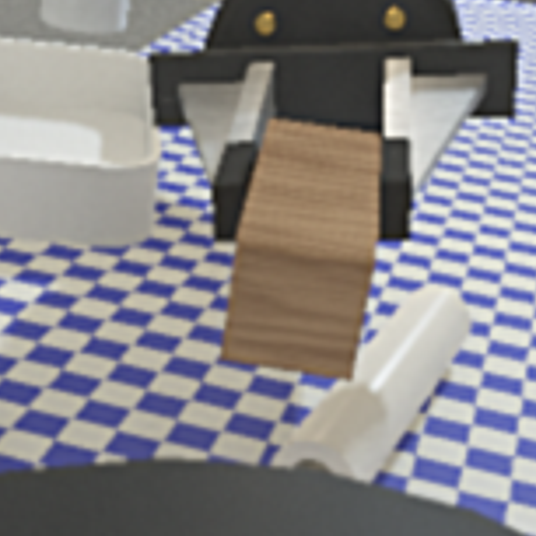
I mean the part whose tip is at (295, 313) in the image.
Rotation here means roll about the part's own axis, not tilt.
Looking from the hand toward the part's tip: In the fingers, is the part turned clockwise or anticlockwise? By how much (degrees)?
10.2° anticlockwise
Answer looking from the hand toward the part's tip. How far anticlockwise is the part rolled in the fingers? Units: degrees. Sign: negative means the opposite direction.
10.2
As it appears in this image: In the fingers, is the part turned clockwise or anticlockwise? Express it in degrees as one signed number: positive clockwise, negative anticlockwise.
10.2
